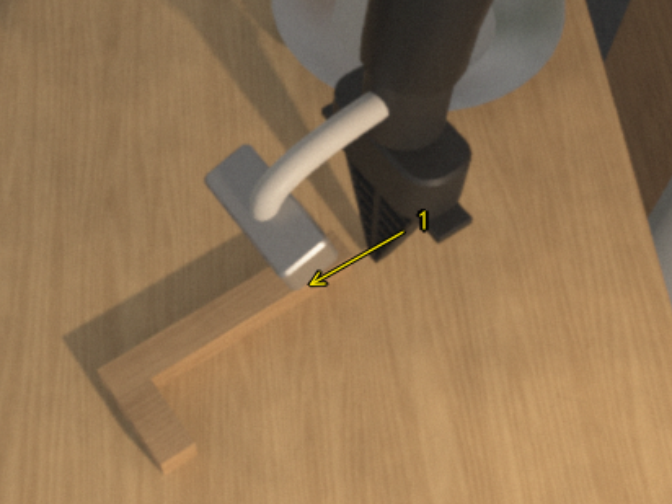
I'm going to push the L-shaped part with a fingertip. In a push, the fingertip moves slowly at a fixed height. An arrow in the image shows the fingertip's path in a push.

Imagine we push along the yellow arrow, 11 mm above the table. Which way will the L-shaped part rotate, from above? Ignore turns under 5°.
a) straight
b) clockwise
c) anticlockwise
a
